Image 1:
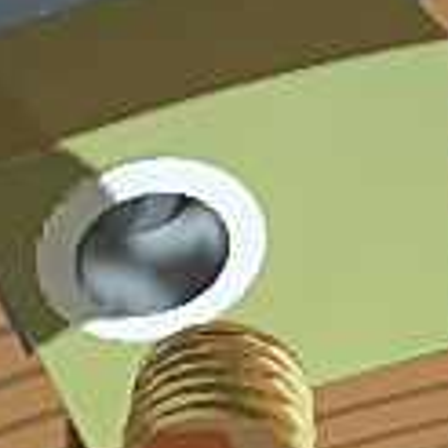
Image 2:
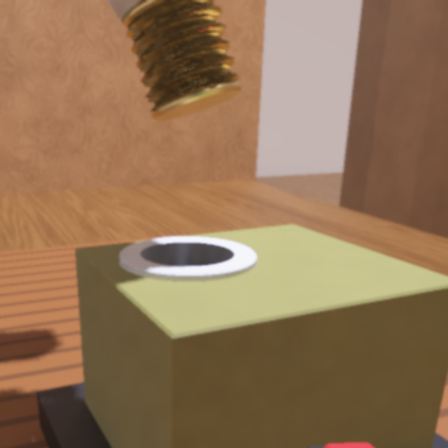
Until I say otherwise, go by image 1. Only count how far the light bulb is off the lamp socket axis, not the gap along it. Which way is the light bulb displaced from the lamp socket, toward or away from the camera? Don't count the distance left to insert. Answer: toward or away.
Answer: toward
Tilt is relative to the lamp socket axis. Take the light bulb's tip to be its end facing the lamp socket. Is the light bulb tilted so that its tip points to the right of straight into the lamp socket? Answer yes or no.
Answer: yes
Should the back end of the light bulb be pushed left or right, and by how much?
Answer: Right, 12°
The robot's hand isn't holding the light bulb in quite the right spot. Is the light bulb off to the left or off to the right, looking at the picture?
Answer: It's off to the right.
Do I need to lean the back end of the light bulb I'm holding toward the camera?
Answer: No.
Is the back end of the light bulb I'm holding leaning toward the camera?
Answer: Yes.
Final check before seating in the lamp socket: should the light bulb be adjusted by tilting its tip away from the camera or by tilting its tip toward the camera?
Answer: It should be adjusted by tilting its tip 16° toward the camera.
